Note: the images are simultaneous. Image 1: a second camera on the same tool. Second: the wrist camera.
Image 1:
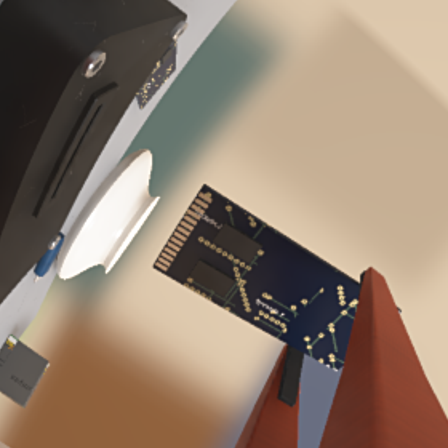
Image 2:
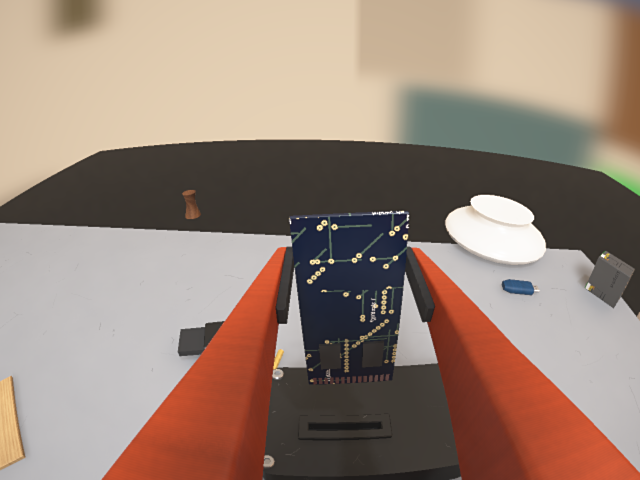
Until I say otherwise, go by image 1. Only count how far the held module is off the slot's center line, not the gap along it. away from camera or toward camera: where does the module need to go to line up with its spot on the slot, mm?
toward camera, 1.4 mm
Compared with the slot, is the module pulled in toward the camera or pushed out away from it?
Pushed out
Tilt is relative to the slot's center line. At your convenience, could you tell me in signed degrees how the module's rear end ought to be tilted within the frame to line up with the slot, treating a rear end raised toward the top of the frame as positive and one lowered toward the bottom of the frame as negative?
-5°
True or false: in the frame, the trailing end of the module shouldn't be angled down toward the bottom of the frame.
False
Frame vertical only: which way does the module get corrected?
Toward the bottom
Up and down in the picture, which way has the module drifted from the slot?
Up
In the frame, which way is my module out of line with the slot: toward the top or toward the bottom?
top
